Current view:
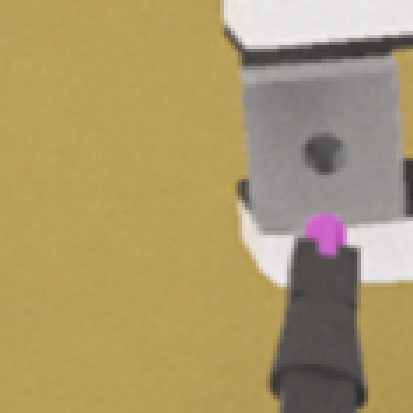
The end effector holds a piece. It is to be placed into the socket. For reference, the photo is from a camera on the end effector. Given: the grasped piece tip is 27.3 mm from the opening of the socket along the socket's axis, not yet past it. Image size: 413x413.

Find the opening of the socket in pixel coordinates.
(324, 154)
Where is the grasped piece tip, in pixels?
(324, 230)
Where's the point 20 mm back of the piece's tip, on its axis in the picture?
(320, 321)
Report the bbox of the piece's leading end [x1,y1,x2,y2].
[304, 211, 345, 249]
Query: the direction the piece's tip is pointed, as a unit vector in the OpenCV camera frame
[0.07, -0.55, 0.84]
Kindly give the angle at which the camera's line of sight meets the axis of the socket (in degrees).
15.6
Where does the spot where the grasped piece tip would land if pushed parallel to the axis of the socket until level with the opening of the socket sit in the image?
(316, 159)
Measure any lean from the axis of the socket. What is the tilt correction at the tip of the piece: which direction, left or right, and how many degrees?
Left, 4.3°
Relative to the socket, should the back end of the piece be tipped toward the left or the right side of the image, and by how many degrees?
Toward the right side, 4.3 degrees
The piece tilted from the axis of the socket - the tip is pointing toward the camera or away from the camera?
Toward
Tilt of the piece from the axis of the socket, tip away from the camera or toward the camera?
Toward
